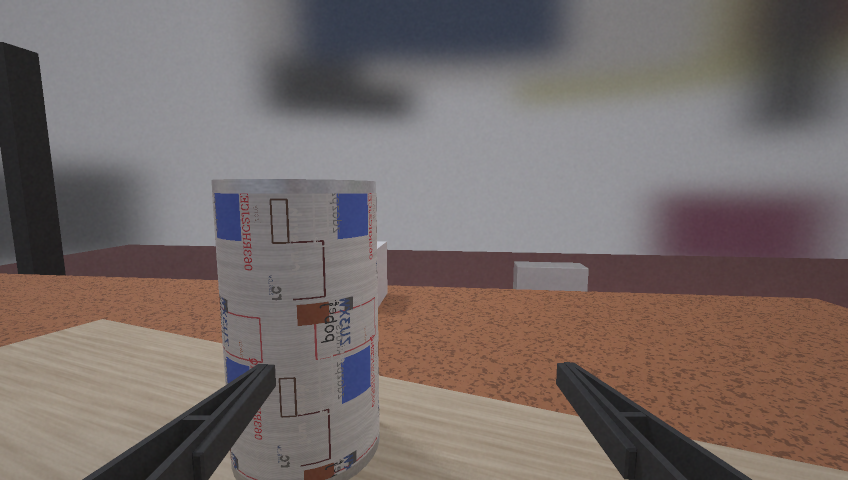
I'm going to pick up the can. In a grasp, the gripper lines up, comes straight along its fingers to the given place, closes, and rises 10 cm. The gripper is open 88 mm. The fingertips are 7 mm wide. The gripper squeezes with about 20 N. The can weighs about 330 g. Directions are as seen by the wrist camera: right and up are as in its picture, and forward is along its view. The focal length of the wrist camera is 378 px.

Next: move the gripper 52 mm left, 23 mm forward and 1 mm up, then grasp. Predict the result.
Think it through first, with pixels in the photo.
Open fingertips: (162, 351) and (397, 349)
Their height above the table: 58 mm
Way in: clear.
The fingers overlap it by 4 mm from their tips.
They meet a corner or a slope.
That's too steep for friction to hold.
Answer: It slips out as the fingers close.

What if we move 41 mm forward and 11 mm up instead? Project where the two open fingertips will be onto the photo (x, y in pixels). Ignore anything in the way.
(314, 314) and (522, 314)

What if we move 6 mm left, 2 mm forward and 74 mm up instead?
(258, 139) and (534, 141)

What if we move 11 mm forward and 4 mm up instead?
(288, 350) and (544, 349)

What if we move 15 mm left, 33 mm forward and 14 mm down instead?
(271, 379) and (490, 377)

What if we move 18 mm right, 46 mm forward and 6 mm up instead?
(359, 324) and (560, 323)

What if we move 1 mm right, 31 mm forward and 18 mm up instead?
(308, 302) and (531, 301)
